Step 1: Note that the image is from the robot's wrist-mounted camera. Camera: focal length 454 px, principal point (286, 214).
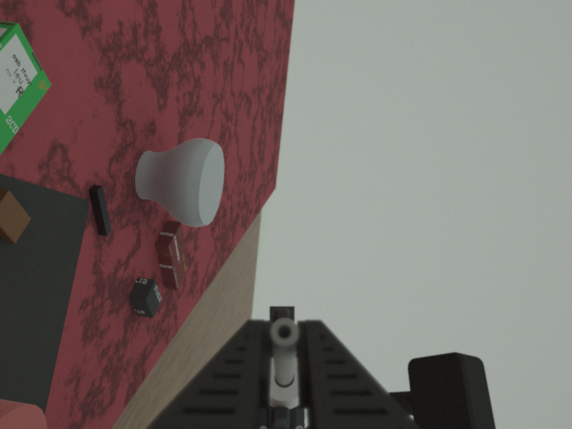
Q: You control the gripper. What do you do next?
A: Move the held tube 1 mm up in the image. Then guide it straight in.

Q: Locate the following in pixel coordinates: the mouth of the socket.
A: (284, 377)

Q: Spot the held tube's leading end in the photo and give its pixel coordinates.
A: (284, 375)

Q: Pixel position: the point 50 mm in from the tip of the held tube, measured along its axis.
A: (284, 349)

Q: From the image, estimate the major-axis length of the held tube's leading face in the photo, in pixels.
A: 19 px

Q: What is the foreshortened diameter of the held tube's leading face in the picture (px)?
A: 17 px

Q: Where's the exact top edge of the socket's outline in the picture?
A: (284, 366)

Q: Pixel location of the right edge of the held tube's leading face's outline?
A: (293, 375)

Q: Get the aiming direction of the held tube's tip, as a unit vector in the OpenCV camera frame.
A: [0.00, 0.46, 0.89]

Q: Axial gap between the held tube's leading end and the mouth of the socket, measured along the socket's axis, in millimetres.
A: Can't tell exactly from nearly end-on: probably 8 to 28 mm. A look from the side would settle it.

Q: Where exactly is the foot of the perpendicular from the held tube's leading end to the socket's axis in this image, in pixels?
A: (284, 373)

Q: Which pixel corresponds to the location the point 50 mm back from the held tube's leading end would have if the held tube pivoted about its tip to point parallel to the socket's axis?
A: (284, 349)

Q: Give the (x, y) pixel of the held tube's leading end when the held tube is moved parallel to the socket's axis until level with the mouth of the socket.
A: (284, 379)

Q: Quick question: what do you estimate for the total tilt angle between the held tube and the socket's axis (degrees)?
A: 0 degrees
